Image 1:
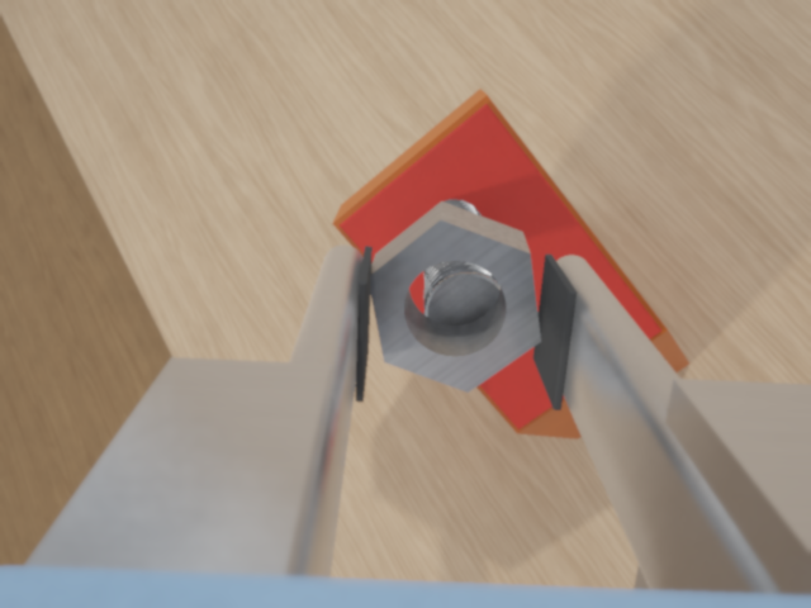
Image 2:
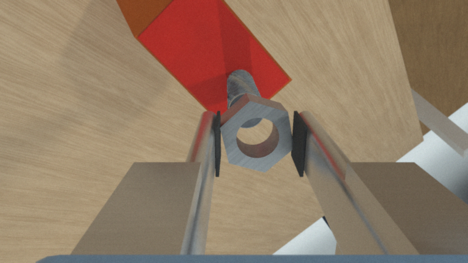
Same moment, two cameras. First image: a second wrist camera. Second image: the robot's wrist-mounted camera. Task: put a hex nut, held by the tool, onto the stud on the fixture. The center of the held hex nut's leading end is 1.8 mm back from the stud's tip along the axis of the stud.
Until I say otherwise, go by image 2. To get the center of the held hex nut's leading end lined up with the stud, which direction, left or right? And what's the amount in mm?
Left, 2 mm
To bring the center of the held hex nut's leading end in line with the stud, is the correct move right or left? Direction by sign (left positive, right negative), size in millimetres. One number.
2
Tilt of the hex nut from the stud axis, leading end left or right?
Left
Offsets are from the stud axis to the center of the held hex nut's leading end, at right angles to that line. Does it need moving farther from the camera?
No.
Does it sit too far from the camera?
Yes.
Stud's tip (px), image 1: (467, 313)
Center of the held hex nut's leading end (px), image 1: (454, 282)
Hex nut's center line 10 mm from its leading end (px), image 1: (454, 297)
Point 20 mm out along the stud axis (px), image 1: (473, 349)
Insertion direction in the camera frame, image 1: [0.02, -0.34, 0.94]
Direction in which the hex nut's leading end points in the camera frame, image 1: [0.06, -0.34, 0.94]
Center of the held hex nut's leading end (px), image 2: (253, 126)
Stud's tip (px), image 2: (246, 111)
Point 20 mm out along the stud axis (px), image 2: (249, 123)
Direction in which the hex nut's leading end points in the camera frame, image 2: [-0.06, -0.34, 0.94]
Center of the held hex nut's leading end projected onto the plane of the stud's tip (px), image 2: (253, 125)
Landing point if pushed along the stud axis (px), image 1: (454, 280)
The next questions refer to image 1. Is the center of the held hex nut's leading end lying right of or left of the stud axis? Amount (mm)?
Left, 2 mm
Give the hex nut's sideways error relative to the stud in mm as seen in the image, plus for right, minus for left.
-2 mm
